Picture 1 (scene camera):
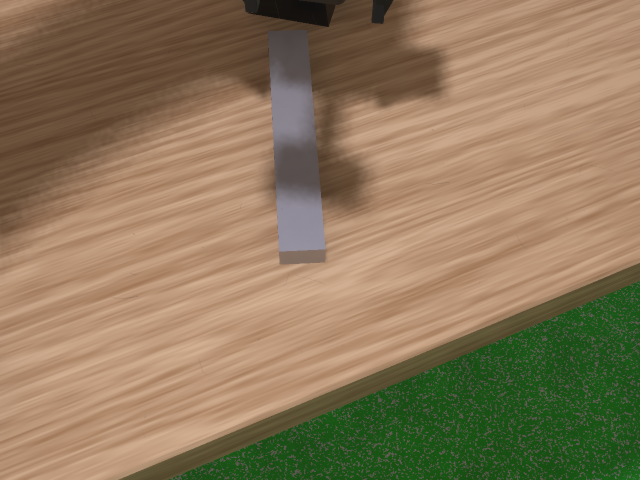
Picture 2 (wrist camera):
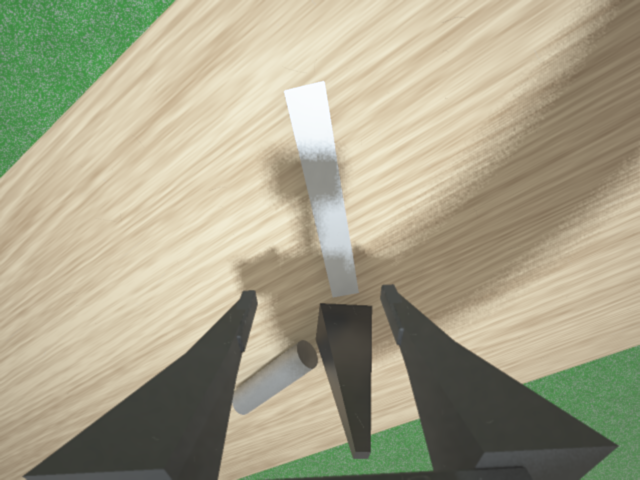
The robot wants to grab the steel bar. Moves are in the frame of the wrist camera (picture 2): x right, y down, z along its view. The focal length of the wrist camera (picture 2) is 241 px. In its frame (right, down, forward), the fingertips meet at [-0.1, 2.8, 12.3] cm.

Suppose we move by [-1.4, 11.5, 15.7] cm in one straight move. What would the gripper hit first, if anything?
The pyramid

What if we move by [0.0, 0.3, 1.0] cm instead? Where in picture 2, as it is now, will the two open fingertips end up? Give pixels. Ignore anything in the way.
[261, 297] and [375, 292]

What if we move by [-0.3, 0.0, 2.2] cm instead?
[261, 288] and [366, 284]

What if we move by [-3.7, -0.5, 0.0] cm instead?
[183, 287] and [307, 282]

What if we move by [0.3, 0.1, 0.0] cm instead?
[263, 299] and [386, 294]

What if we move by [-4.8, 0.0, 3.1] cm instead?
[193, 285] and [292, 281]

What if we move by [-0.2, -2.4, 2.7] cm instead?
[265, 247] and [366, 243]

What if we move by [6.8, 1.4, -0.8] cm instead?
[395, 330] and [526, 324]

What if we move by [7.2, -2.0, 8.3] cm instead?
[367, 251] and [440, 248]
